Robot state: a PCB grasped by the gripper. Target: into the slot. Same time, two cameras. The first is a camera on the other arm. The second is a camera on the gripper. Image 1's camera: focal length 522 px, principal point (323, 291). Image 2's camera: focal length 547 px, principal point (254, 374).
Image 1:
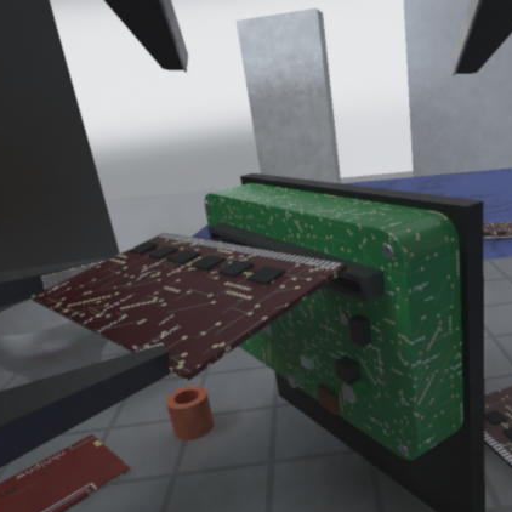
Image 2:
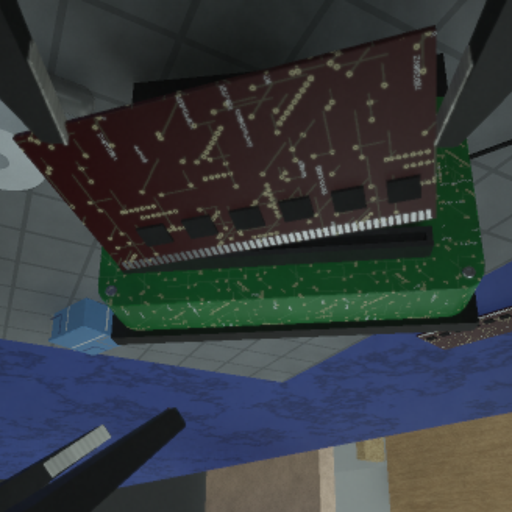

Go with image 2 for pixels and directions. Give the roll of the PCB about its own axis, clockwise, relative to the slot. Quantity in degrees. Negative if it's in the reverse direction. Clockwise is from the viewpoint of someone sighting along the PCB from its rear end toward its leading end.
0
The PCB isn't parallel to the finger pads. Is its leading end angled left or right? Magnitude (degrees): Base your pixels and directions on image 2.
Right, 17°
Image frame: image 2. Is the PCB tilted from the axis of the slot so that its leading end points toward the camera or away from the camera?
Toward
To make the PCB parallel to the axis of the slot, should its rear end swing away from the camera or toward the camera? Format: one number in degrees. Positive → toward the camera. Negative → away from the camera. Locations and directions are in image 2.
10
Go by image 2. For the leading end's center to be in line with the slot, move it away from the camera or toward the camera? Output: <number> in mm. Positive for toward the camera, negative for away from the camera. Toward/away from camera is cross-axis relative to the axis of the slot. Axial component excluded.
-6
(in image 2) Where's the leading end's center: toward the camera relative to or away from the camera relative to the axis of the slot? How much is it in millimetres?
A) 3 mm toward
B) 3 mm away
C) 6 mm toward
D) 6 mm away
C
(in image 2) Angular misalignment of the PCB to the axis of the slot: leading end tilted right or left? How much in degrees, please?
Right, 9°
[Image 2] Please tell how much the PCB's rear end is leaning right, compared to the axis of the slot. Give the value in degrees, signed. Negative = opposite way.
-9
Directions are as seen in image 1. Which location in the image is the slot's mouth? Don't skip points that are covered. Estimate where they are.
(270, 256)
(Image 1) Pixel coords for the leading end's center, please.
(239, 247)
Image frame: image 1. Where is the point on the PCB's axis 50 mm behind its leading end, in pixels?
(103, 323)
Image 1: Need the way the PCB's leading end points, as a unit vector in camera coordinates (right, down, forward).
[0.66, -0.47, 0.59]
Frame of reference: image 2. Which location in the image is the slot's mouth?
(269, 245)
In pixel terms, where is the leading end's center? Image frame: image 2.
(267, 244)
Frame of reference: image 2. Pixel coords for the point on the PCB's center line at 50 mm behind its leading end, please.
(206, 101)
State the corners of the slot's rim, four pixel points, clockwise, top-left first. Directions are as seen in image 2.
(126, 249), (422, 231), (423, 240), (125, 258)
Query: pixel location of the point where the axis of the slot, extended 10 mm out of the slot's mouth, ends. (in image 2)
(267, 227)
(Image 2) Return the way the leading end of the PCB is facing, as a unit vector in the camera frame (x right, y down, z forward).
[0.29, 0.43, 0.86]
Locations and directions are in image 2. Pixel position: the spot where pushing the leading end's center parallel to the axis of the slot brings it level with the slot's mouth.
(270, 263)
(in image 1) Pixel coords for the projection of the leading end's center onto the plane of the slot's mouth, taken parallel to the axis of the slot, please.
(267, 238)
